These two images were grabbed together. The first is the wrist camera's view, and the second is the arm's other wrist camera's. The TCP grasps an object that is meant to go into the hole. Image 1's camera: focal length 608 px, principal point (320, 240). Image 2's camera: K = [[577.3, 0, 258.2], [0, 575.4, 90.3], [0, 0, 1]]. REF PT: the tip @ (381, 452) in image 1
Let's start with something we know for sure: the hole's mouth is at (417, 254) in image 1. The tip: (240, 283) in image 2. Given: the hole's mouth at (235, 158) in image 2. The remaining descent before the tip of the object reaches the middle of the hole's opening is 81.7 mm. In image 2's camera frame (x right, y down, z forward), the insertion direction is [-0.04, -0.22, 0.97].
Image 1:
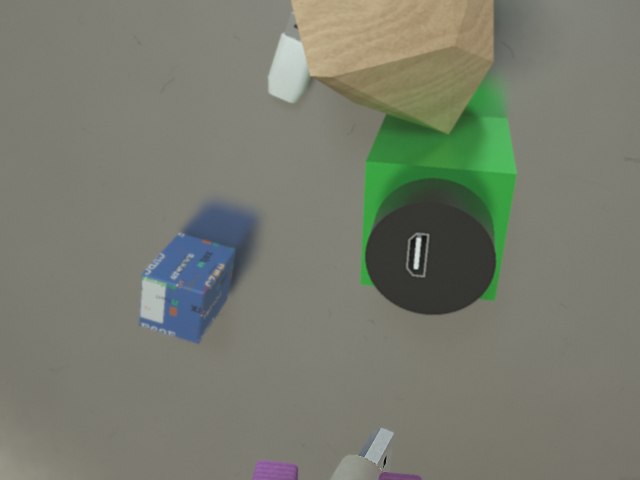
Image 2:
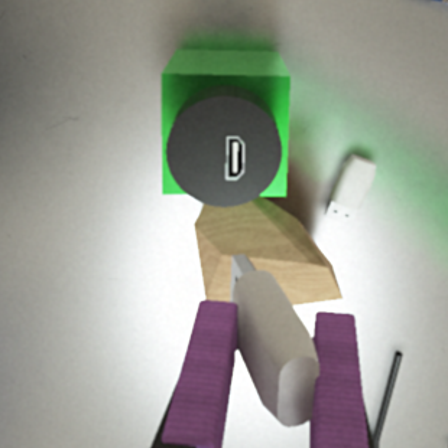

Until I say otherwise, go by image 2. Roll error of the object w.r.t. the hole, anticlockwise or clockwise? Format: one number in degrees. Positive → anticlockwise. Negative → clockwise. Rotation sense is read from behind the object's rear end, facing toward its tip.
-1
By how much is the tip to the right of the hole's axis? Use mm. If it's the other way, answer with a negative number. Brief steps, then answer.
Tip at (240, 283), hole at (235, 158)
Gap along the axis ≈ 81.7 mm
Pushed straight in, it lands at (237, 157)
Its miss has a component of 2.2 px to the right
Scale that way ≈ 2.85 px/mm
Offset = 2.2 / 2.85 = 0.8 mm
So: 0.8
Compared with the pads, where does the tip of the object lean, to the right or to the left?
left
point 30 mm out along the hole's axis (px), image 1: (408, 308)
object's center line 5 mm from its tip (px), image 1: (371, 470)
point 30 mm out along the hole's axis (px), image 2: (235, 191)
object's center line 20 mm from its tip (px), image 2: (270, 340)
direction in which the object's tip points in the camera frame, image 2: [-0.30, -0.20, 0.93]
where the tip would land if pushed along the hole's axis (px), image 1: (414, 255)
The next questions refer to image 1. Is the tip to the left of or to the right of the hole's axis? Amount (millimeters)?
0.7 mm left
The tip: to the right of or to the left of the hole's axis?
left
